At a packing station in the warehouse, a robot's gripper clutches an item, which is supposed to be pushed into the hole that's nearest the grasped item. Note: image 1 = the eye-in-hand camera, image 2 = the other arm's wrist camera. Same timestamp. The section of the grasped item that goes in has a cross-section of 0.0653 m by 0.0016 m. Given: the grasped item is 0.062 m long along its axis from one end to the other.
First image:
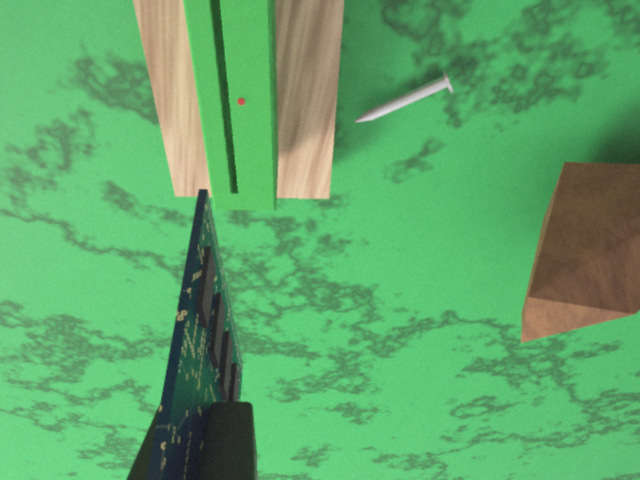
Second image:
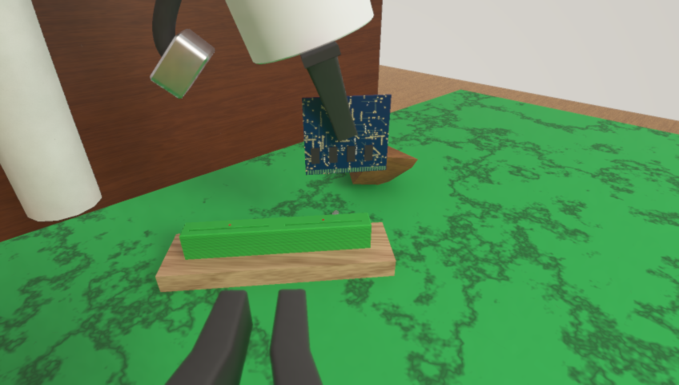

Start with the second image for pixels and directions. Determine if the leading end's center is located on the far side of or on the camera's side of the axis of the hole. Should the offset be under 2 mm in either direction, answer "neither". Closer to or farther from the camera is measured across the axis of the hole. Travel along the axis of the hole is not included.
far side
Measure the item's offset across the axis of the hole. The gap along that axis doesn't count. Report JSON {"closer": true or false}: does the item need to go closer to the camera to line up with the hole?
{"closer": true}
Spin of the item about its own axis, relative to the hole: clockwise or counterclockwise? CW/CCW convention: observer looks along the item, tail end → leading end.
counterclockwise
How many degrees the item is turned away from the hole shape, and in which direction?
2° counterclockwise
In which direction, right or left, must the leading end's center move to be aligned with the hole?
left
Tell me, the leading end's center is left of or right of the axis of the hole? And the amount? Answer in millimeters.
19.3 mm right
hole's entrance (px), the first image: (225, 100)
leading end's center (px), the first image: (225, 292)
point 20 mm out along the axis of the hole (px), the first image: (217, 150)
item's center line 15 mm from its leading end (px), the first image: (218, 351)
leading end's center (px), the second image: (346, 172)
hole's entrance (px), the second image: (323, 222)
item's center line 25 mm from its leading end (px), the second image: (346, 143)
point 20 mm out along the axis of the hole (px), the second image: (322, 202)
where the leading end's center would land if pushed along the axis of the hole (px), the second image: (345, 219)
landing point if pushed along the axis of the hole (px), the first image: (240, 159)
